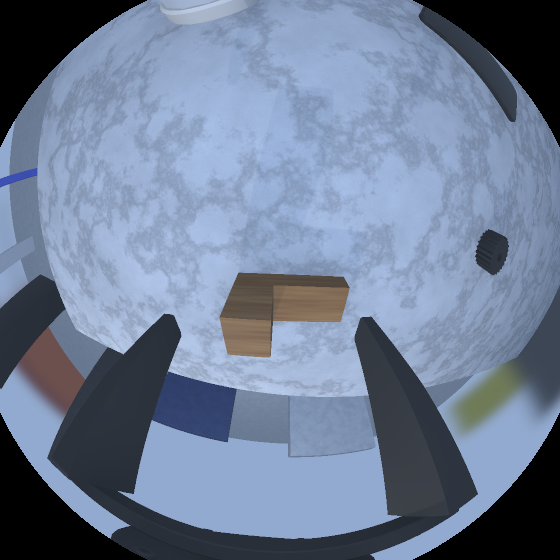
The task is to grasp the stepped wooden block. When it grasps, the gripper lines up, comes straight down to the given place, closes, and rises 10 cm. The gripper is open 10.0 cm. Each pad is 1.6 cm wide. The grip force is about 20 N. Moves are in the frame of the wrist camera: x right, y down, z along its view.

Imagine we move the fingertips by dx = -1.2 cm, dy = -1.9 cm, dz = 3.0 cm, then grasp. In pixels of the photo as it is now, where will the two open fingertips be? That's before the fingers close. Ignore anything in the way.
(183, 288) and (324, 290)

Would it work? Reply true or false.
true

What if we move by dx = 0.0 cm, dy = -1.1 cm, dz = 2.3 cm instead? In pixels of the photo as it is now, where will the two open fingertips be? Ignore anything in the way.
(193, 301) and (344, 302)

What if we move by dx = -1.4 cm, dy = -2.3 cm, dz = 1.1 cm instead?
(166, 283) and (328, 283)
